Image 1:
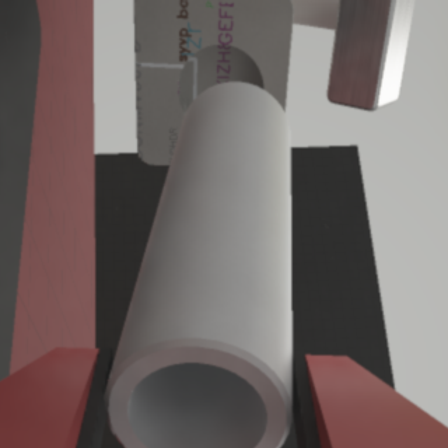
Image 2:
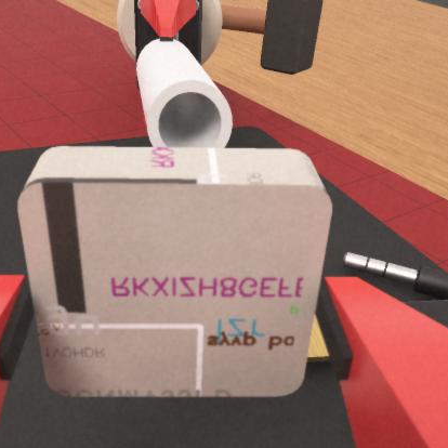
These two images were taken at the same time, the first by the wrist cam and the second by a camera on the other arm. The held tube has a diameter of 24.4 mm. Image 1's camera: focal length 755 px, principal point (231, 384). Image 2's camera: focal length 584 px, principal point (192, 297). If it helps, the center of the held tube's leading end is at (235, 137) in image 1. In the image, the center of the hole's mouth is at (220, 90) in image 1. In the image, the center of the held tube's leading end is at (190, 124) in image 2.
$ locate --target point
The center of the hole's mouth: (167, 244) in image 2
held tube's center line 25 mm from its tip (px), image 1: (228, 187)
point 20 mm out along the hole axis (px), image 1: (221, 109)
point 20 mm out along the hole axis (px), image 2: (168, 200)
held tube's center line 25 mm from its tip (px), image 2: (181, 105)
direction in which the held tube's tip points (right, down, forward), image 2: [0.12, 0.51, -0.85]
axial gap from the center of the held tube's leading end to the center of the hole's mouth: 65 mm
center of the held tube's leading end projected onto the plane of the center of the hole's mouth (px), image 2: (196, 232)
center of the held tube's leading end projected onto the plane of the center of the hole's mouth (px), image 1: (231, 71)
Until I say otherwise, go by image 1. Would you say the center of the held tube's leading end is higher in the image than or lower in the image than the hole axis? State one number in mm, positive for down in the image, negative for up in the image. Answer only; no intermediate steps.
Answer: -5
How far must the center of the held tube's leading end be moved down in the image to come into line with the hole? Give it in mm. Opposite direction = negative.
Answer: 5
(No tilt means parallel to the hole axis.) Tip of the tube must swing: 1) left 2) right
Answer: 1
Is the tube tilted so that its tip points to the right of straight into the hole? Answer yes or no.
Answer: yes
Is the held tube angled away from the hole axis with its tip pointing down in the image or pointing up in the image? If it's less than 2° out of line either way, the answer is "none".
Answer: up
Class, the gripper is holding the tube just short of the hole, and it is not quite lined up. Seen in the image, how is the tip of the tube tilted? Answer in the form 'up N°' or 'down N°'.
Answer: up 5°
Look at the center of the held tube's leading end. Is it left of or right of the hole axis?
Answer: right
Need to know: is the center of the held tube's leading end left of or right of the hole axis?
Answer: right
